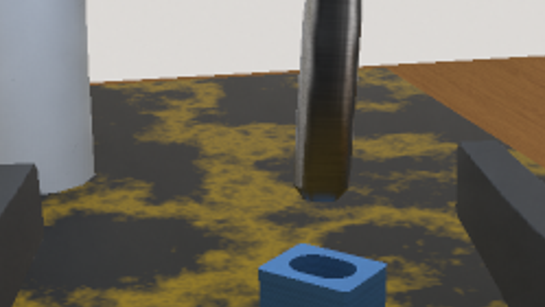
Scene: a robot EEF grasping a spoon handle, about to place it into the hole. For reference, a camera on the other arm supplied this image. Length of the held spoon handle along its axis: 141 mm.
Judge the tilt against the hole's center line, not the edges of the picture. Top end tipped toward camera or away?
away
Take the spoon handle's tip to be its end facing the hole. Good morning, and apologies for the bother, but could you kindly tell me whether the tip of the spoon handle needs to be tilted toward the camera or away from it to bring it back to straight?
Away
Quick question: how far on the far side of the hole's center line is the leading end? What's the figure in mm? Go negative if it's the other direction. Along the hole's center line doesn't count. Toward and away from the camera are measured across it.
+2
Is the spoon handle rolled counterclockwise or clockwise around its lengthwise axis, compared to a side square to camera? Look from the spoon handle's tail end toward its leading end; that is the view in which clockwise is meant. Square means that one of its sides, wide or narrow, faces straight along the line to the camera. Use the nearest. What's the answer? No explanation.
counterclockwise
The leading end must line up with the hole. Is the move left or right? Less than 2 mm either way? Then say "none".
none
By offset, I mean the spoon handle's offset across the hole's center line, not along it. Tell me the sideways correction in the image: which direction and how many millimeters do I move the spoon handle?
Right, 1 mm
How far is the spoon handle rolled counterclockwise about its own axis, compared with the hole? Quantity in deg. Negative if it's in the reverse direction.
+41
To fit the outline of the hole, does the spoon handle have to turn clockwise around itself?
yes
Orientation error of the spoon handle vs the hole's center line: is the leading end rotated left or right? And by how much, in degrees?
left, 3°
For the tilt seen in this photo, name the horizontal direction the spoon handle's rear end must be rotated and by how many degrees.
Left, 3°
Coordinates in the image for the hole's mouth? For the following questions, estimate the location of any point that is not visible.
[322, 266]
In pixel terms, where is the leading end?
[320, 199]
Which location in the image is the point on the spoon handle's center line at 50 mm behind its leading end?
[332, 16]
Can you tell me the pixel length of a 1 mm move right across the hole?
3.6
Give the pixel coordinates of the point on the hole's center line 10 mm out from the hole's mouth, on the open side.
[323, 233]
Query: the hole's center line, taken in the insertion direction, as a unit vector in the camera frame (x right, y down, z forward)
[0.01, 0.95, 0.32]
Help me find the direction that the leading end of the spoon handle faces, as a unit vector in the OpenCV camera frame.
[-0.05, 0.97, 0.23]
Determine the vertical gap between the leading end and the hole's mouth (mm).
19 mm
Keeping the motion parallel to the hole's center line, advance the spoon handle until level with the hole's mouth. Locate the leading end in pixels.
[319, 263]
